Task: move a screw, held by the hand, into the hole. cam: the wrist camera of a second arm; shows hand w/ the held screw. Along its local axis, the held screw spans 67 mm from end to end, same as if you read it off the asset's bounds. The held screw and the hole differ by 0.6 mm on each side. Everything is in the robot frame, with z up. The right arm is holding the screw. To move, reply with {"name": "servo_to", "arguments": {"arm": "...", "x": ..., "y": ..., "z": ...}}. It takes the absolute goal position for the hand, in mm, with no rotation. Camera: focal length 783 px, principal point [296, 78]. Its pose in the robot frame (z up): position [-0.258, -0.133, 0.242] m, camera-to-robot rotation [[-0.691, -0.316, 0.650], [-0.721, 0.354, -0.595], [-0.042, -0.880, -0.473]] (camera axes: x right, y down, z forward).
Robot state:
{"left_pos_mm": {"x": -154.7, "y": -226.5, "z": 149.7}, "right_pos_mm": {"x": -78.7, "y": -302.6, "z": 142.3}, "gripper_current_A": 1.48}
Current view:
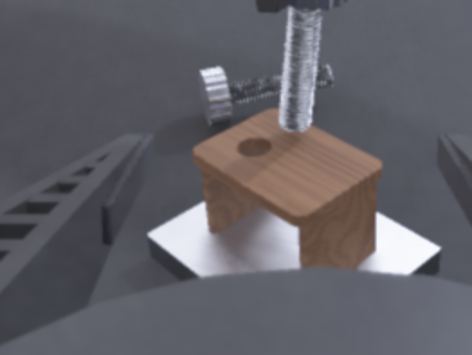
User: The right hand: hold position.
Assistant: {"name": "servo_to", "arguments": {"arm": "right", "x": -78.7, "y": -302.6, "z": 142.3}}
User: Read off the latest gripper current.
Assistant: 1.48 A
